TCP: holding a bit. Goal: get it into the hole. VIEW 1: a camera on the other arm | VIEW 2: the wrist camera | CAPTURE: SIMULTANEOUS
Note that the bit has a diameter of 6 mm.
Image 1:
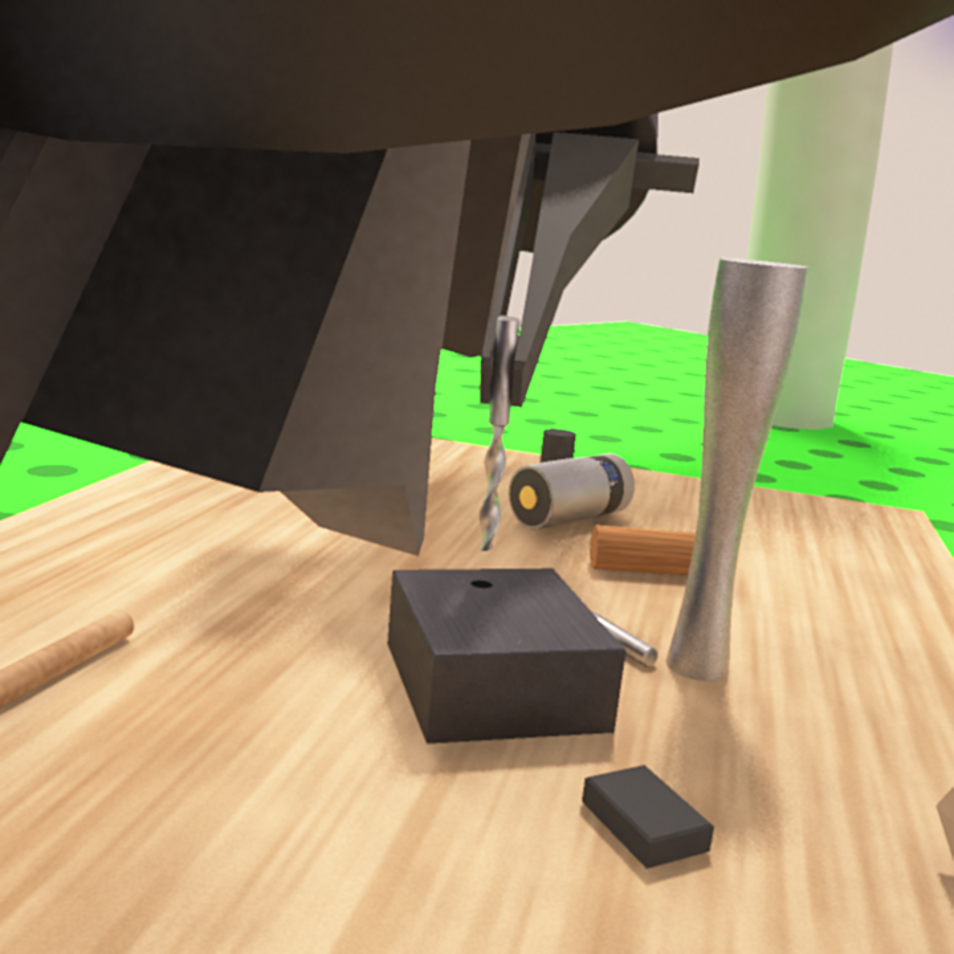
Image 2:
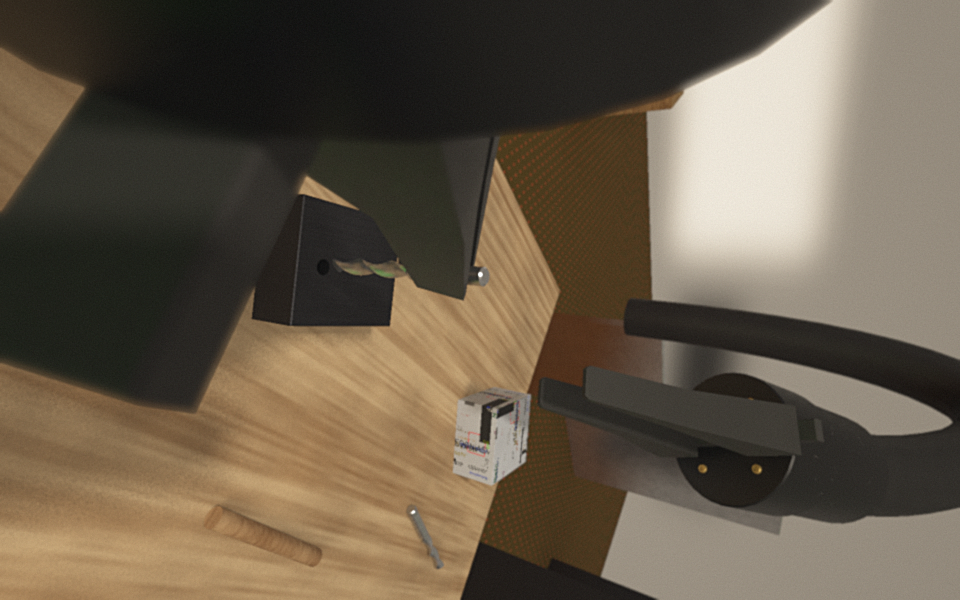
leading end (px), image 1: [486, 548]
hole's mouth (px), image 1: [481, 584]
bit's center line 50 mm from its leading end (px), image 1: [503, 370]
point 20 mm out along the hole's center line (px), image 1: [488, 516]
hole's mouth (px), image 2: [323, 267]
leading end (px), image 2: [336, 265]
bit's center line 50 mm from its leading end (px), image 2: [447, 273]
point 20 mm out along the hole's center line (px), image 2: [361, 270]
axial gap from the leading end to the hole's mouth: 10 mm
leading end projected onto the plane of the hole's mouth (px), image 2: [318, 263]
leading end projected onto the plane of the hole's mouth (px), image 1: [483, 581]
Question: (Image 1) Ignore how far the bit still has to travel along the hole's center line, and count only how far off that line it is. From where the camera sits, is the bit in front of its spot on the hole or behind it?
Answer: behind
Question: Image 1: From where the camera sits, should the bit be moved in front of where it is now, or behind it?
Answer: in front
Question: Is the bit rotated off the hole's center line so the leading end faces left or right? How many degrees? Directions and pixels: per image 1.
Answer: 0°
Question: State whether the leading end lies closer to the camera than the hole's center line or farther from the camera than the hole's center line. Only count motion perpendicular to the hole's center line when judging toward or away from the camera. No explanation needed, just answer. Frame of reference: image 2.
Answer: closer
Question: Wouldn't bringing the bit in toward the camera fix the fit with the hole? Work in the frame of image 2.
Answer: No
